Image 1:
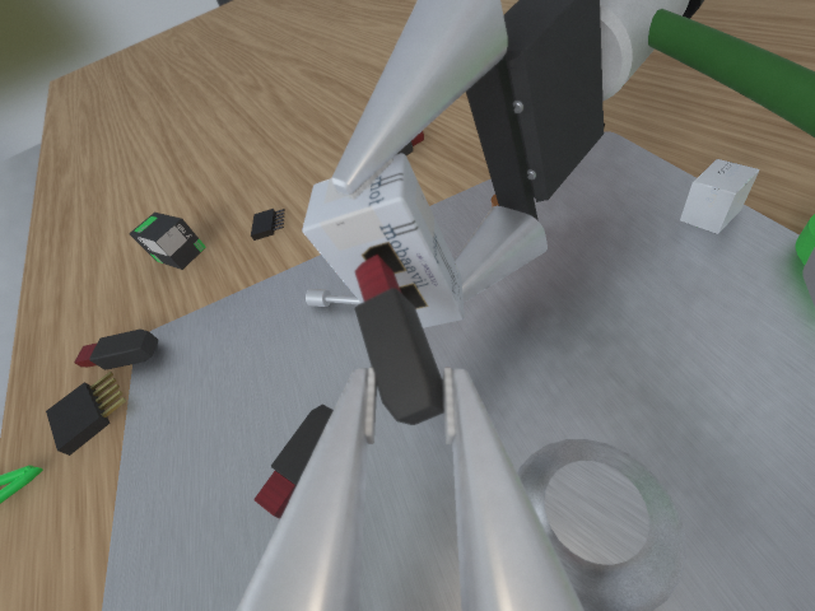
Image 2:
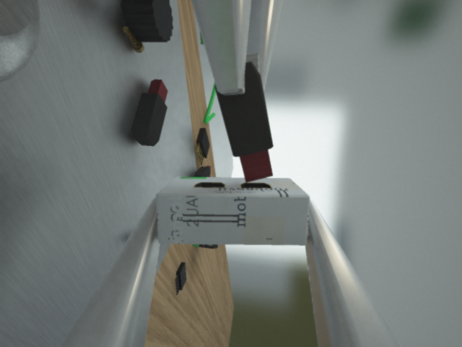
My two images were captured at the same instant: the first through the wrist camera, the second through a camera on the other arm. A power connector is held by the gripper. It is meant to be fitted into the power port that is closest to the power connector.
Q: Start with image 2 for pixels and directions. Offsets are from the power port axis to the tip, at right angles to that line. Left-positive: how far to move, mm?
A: 1.3 mm
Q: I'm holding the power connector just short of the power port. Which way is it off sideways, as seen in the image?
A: Right.
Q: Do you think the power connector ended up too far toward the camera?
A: No
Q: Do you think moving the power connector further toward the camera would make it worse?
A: No
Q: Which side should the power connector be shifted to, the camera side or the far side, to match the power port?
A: The camera side, 2.9 mm.
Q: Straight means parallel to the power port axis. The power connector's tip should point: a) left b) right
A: a
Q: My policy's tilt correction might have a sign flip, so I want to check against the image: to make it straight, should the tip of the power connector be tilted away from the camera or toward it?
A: The tip should be tilted toward the camera.
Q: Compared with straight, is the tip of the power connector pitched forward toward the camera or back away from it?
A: The tip is pitched back away from the camera.
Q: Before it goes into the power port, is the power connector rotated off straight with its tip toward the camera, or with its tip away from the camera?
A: It's rotated with its tip away from the camera.
